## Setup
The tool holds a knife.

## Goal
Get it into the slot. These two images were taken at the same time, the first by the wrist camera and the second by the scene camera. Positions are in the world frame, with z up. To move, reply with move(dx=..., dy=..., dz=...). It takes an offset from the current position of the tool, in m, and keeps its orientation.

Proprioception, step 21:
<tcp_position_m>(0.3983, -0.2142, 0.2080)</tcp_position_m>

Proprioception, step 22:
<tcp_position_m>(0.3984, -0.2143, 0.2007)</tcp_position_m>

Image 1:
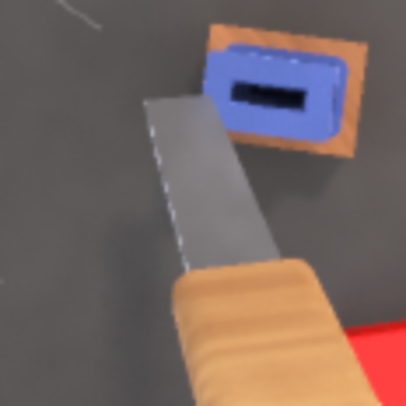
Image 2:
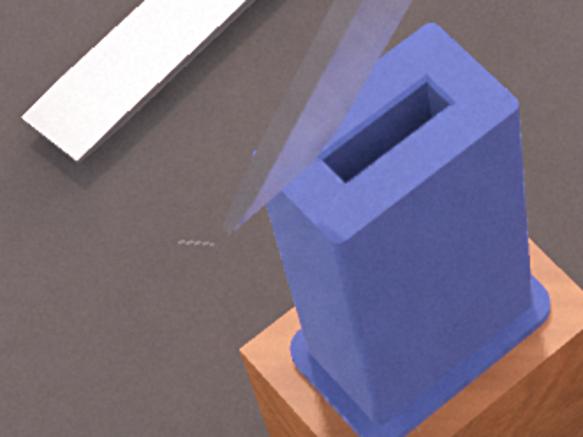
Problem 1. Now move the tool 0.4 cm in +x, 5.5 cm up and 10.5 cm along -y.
move(dx=0.0040, dy=-0.1050, dz=0.0550)
